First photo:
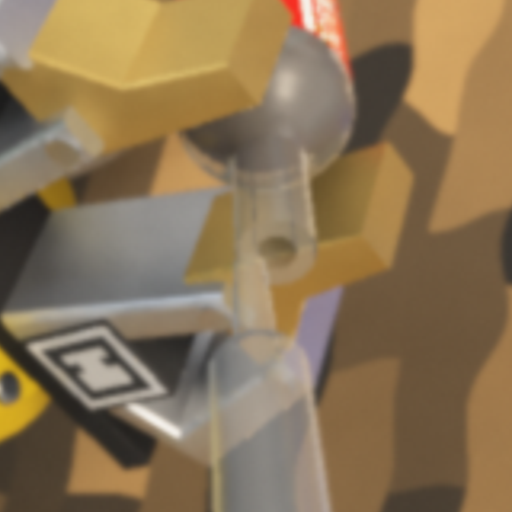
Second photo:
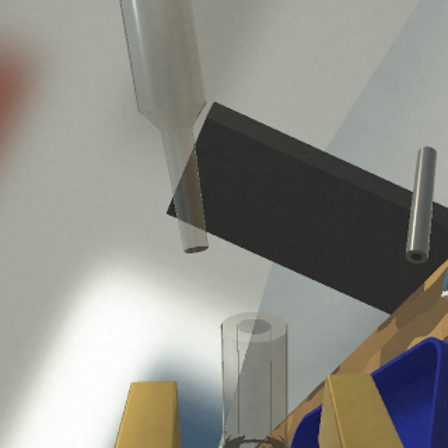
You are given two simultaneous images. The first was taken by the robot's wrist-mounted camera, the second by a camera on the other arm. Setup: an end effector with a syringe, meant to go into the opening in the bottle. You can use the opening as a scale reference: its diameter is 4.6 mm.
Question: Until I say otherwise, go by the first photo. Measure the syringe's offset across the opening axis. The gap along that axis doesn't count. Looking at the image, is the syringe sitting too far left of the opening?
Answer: Yes
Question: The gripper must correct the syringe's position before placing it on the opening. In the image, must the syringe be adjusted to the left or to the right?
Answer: To the right
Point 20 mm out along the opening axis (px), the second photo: [252, 184]
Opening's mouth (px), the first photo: [276, 252]
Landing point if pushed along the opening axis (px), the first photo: [245, 204]
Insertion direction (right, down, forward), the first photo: [-0.02, -0.53, 0.85]
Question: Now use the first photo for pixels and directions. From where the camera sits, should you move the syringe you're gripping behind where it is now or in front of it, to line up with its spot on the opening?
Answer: Behind
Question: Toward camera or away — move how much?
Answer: 7.1 mm away from the camera.
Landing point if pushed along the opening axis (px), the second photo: [198, 325]
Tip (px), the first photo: [249, 266]
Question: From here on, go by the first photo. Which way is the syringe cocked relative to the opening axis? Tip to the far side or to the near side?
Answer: Far side
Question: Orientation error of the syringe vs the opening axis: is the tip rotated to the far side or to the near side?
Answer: Far side
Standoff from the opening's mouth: 11.0 mm
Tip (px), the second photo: [196, 249]
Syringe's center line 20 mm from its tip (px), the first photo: [259, 375]
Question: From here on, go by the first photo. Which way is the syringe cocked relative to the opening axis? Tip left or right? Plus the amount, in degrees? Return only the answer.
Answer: 1° left
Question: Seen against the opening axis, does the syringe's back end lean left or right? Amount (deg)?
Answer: 1° right
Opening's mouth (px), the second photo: [254, 326]
